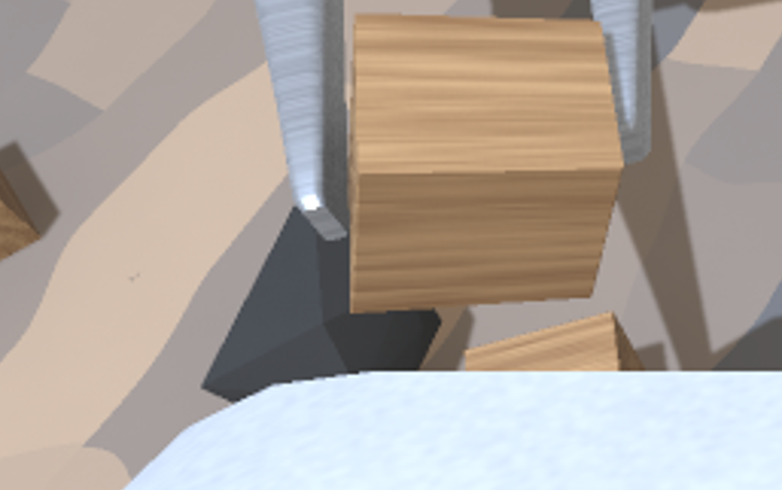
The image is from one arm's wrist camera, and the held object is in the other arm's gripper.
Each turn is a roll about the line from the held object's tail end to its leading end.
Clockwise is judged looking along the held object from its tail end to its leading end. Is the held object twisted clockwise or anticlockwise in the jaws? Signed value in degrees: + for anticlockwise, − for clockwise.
23

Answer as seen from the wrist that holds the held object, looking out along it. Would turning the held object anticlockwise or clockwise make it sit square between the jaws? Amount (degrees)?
Clockwise, 23°
